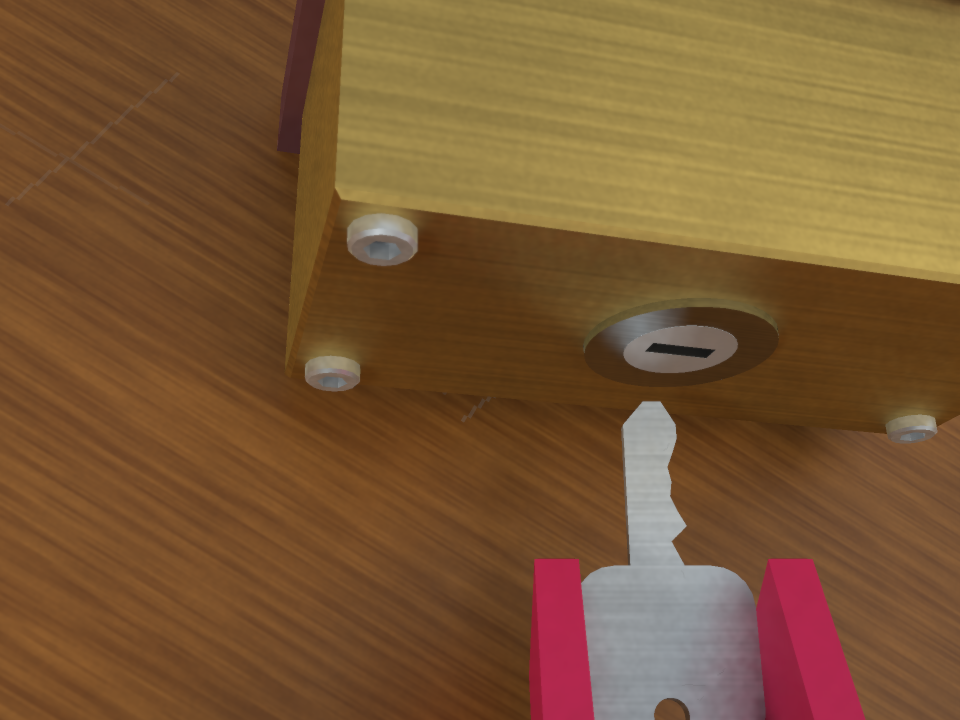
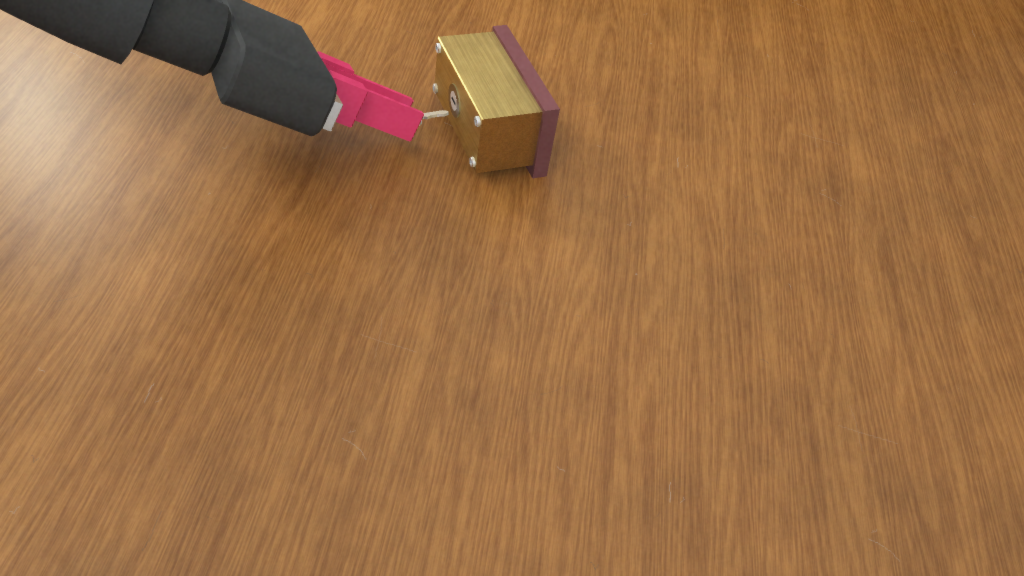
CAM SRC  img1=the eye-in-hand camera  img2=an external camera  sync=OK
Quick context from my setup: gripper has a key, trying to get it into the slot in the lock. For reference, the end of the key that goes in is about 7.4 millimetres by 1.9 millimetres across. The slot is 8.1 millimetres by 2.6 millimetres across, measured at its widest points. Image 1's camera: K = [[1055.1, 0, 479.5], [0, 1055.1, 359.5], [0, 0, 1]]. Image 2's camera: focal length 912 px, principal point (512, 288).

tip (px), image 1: (650, 404)
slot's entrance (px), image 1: (680, 350)
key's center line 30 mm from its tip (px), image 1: (665, 650)
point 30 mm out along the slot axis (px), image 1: (705, 604)
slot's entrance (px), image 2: (453, 100)
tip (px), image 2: (448, 112)
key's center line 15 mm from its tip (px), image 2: (427, 116)
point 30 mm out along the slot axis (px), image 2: (410, 105)
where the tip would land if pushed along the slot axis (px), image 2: (452, 112)
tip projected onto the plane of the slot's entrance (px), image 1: (648, 380)

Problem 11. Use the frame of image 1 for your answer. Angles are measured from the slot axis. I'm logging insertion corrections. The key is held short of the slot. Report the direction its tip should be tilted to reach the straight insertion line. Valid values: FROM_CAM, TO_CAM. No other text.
FROM_CAM

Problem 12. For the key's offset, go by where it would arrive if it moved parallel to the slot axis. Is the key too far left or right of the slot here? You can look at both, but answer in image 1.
left

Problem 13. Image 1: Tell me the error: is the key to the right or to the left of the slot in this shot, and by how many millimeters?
To the left, 4.1 millimeters

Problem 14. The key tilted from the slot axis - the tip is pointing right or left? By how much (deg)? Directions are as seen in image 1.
right, 1.2°

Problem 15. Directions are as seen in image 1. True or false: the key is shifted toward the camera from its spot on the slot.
False

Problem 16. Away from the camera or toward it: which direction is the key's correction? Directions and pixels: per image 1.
Toward the camera.

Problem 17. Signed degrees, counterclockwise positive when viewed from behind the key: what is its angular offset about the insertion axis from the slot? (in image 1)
+15.5

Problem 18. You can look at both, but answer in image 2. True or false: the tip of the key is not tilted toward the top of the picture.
False
